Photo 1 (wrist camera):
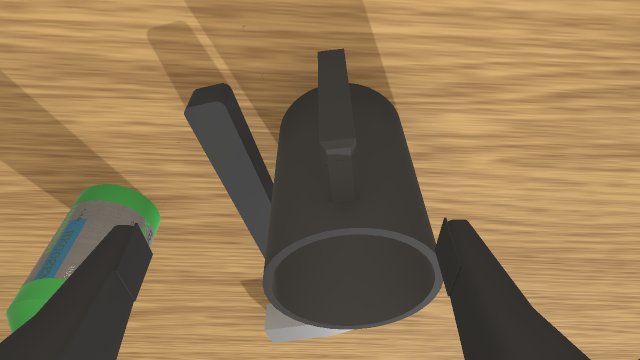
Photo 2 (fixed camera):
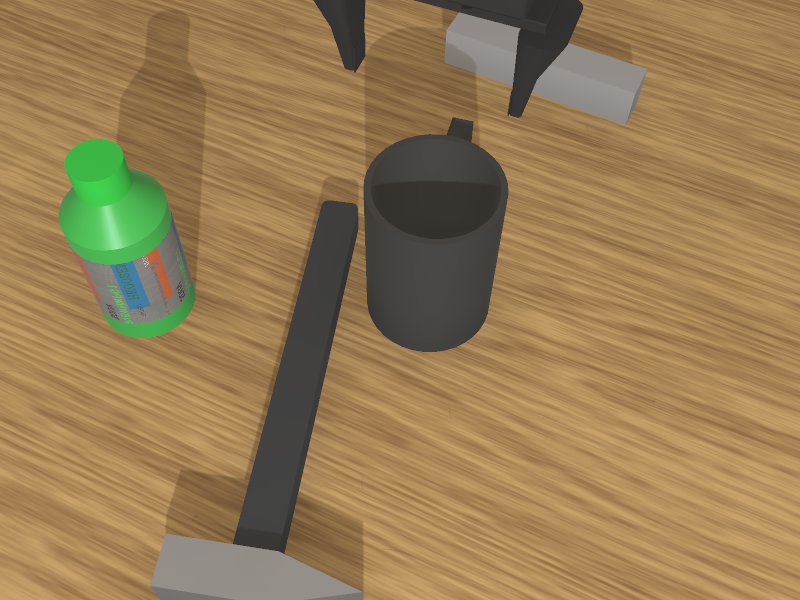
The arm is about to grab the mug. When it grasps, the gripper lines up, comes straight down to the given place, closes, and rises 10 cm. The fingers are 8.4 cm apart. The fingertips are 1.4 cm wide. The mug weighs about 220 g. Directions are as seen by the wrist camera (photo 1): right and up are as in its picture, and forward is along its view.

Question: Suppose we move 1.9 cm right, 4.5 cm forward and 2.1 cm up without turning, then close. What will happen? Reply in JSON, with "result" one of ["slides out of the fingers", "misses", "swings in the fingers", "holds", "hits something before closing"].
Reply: {"result": "holds"}

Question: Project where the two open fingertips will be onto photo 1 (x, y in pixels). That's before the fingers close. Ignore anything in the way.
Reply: [243, 169] and [452, 165]

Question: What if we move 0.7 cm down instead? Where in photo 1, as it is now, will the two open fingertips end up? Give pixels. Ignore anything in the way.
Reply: [145, 261] and [439, 256]

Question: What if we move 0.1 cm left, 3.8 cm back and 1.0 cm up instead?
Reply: [49, 216] and [494, 209]
